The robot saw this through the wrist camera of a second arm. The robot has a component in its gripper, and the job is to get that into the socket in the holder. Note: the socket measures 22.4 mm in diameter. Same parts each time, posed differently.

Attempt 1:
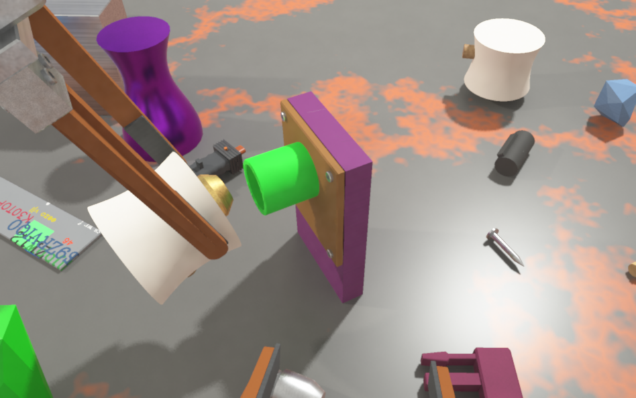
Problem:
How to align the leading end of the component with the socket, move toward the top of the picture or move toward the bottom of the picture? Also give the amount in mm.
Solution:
down, 5 mm

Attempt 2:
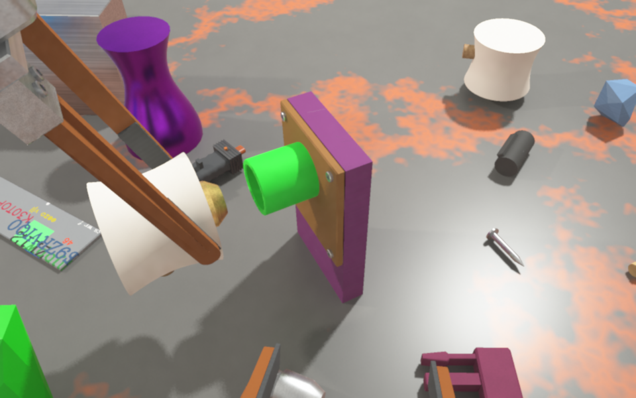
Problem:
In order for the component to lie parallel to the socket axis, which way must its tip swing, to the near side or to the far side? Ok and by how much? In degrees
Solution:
0°
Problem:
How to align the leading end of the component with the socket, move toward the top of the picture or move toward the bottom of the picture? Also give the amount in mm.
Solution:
0 mm

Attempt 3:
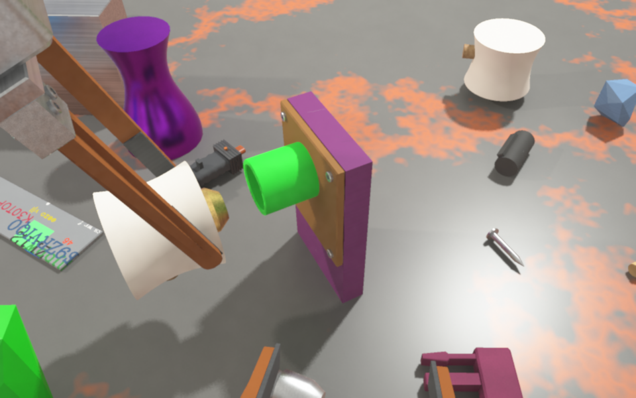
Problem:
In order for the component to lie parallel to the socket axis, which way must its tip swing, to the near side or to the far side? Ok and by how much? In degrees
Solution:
0°
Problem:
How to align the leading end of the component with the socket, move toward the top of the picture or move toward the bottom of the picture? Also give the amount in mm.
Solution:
up, 3 mm

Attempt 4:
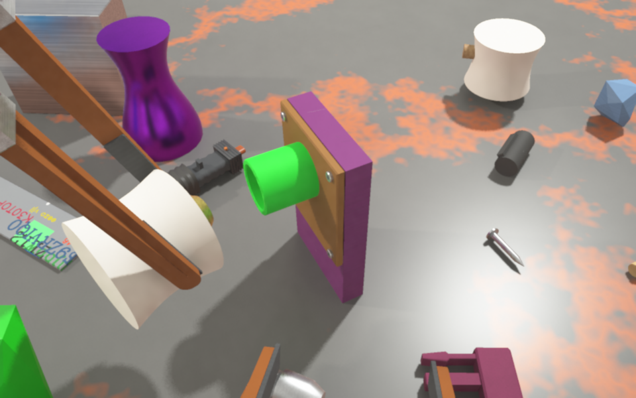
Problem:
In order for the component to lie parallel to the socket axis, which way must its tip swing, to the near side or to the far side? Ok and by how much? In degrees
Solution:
near side, 13°
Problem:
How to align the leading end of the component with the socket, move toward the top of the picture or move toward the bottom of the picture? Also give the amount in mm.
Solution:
up, 1 mm

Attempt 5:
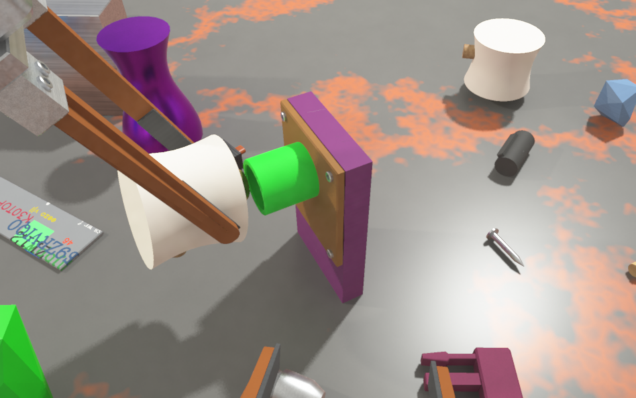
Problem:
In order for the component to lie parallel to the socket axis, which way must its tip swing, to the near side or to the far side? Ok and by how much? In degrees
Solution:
near side, 10°
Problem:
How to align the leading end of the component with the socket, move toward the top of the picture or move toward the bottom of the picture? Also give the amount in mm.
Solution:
down, 3 mm

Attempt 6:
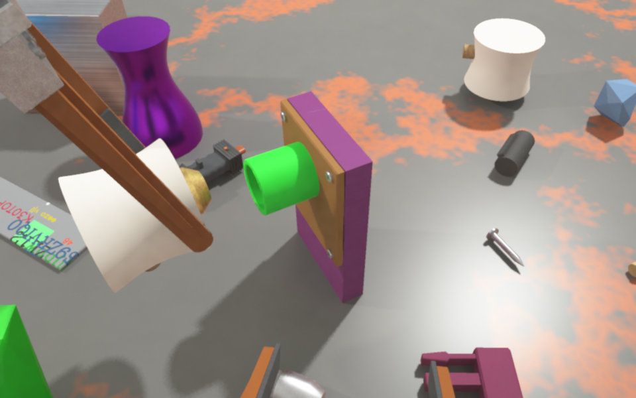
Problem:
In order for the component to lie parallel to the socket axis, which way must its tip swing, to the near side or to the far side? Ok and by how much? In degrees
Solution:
near side, 2°
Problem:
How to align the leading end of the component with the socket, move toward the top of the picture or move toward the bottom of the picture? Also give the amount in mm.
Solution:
down, 9 mm

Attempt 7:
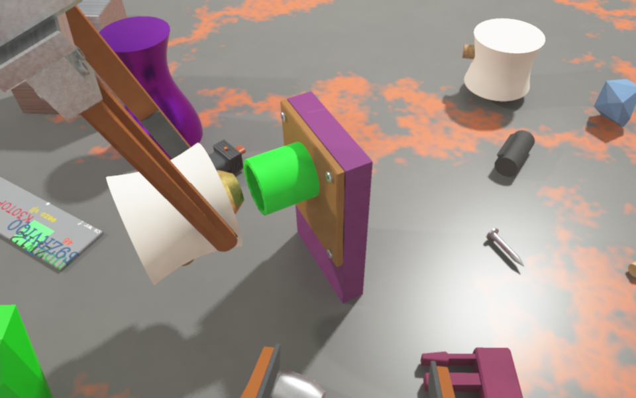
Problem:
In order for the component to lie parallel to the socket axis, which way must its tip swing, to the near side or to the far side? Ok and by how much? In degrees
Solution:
0°
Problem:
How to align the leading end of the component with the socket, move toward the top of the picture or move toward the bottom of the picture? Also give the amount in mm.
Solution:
down, 3 mm

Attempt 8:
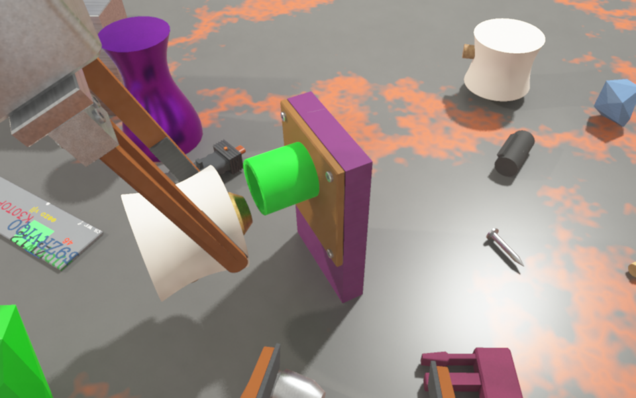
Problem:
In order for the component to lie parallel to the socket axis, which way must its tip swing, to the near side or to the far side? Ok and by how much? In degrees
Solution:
0°
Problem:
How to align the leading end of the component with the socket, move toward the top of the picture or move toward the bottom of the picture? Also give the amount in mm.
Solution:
up, 9 mm
